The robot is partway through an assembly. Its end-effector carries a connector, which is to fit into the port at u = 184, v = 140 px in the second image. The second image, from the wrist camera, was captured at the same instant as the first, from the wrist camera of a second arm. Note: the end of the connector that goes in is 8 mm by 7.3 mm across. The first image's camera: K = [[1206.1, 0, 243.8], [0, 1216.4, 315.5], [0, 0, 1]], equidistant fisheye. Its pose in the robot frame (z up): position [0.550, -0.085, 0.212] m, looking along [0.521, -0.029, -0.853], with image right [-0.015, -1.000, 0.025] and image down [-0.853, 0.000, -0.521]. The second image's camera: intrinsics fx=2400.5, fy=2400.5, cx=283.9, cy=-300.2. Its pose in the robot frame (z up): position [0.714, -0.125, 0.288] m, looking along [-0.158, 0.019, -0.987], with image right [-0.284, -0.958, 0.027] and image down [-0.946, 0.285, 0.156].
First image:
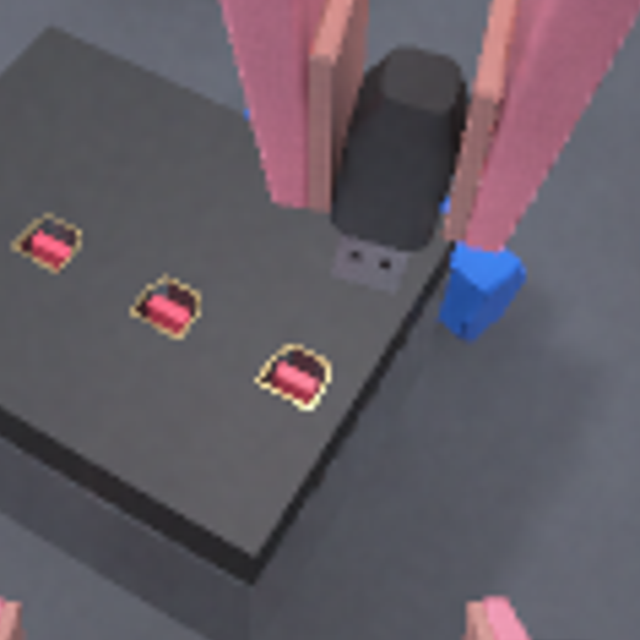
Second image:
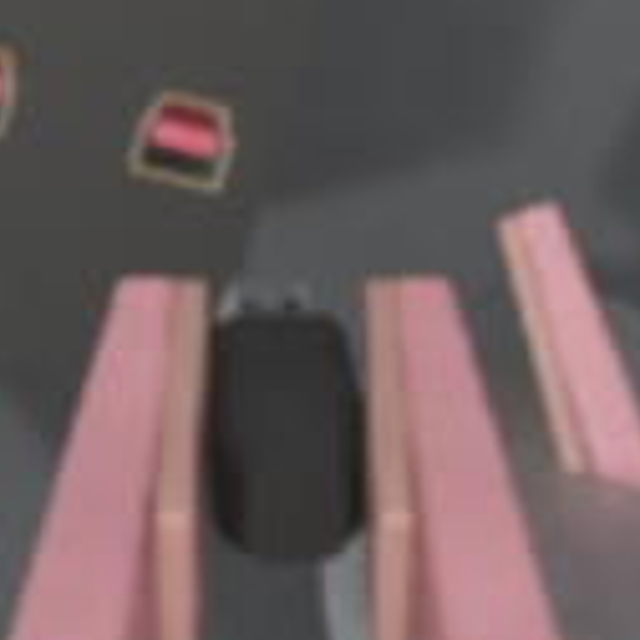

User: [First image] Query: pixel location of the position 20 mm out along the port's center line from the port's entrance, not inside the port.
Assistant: (306, 303)
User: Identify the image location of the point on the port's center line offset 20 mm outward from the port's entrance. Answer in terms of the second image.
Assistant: (182, 213)
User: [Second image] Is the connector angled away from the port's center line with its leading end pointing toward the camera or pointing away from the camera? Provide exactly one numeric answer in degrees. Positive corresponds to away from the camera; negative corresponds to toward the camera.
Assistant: -1
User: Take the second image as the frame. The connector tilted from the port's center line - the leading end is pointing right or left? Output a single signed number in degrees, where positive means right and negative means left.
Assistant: -3
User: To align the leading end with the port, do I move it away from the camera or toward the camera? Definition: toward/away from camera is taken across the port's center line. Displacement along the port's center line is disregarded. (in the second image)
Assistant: toward
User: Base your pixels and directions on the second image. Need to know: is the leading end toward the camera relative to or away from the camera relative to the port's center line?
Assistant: away
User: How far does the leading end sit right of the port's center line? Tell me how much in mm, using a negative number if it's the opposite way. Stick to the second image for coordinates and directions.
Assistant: 7
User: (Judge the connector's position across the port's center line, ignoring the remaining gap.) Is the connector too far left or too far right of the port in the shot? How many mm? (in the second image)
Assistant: Right, 7 mm
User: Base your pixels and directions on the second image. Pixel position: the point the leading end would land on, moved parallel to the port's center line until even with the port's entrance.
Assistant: (258, 167)
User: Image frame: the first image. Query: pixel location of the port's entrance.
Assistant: (297, 374)
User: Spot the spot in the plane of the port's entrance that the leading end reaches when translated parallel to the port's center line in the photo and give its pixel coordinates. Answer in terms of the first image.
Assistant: (340, 403)
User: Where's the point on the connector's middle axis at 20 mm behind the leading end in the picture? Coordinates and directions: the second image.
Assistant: (283, 426)
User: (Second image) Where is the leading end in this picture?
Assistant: (265, 317)
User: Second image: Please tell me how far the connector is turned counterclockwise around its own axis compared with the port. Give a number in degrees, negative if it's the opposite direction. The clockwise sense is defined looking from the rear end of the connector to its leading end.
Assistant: 15
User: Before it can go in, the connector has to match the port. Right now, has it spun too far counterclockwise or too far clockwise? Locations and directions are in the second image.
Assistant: counterclockwise
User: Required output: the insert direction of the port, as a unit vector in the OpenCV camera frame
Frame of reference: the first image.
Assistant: [-0.03, 0.52, 0.85]
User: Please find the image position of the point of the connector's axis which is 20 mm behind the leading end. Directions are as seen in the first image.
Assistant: (398, 161)
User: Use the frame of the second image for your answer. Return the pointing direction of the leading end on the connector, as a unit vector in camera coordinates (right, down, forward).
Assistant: [-0.08, -0.17, 0.98]
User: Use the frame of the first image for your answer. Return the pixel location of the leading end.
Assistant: (369, 261)
